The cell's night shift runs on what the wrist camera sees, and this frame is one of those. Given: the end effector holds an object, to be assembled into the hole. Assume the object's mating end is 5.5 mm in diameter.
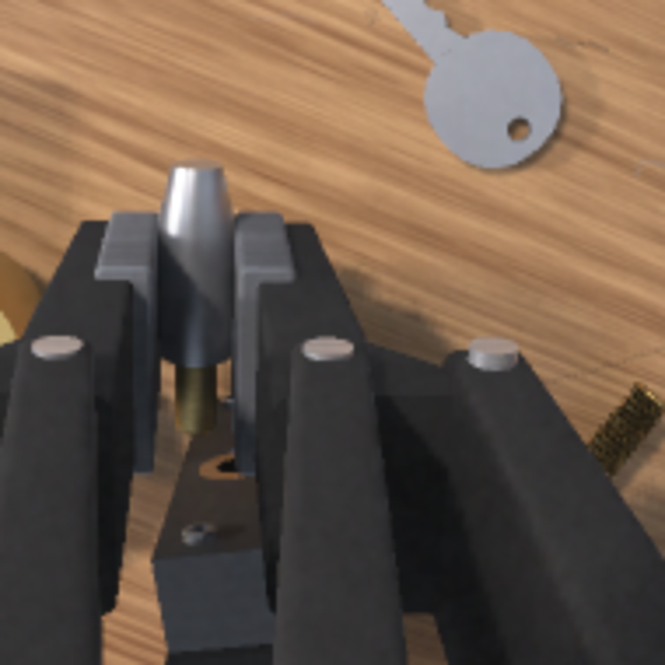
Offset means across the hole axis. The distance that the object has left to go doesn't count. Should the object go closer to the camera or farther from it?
Farther

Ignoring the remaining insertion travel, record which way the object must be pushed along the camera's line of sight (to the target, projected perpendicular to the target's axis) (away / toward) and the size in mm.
Away, 8.2 mm

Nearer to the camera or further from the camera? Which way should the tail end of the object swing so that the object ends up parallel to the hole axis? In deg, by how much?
further, 7 degrees
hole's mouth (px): [237, 465]
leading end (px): [195, 430]
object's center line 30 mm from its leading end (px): [196, 211]
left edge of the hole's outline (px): [216, 468]
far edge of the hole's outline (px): [235, 458]
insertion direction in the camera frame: [0.14, 0.98, 0.11]
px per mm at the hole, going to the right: 7.1
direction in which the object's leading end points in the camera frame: [-0.02, 0.97, 0.23]
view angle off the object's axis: 65 degrees
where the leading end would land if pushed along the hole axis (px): [205, 490]
